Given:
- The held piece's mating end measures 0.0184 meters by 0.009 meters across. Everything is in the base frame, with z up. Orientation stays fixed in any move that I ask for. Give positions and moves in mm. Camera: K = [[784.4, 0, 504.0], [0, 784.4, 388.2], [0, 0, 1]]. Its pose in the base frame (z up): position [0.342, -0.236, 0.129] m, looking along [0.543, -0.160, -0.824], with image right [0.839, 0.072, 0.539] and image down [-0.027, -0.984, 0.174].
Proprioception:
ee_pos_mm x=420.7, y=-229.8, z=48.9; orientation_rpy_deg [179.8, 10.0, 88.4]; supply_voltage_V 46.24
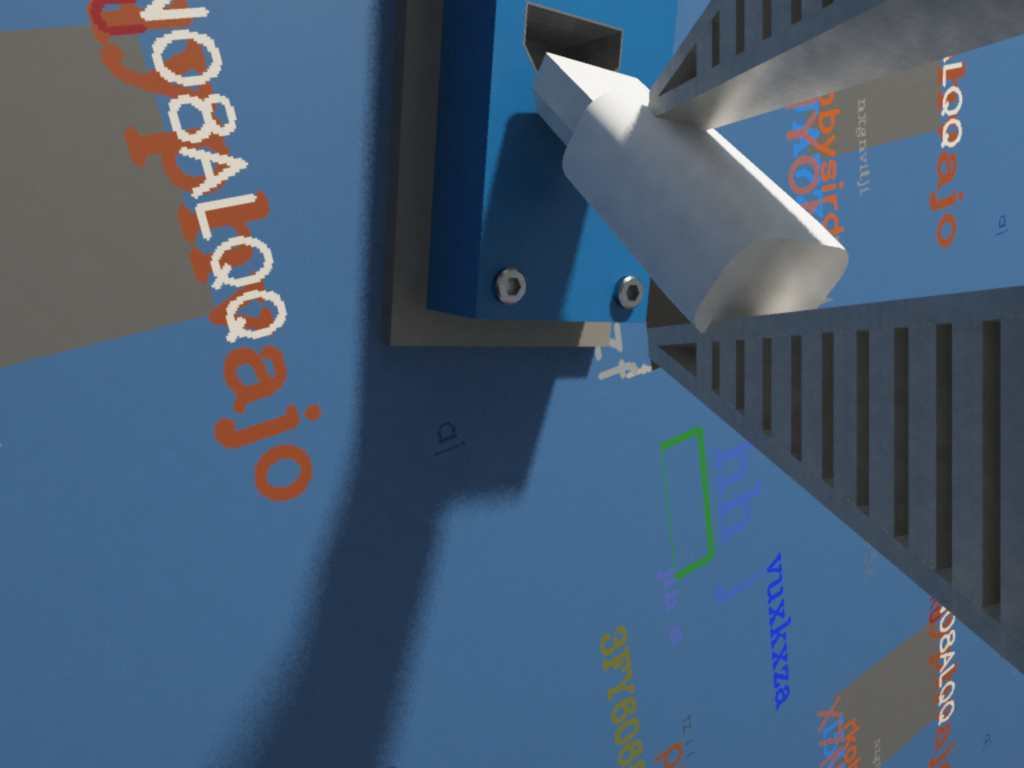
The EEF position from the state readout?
x=420.7, y=-229.8, z=48.9
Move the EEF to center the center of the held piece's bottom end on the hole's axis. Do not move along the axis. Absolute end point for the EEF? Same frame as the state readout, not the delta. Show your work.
Now at x=420.7, y=-229.8, z=48.9
Move by x=0.1, y=6.9, z=0.0
x: 420.7 + 0.1 = 420.8
y: -229.8 + 6.9 = -222.9
z: 48.9 + 0.0 = 48.9
Answer: x=420.8, y=-222.9, z=48.9
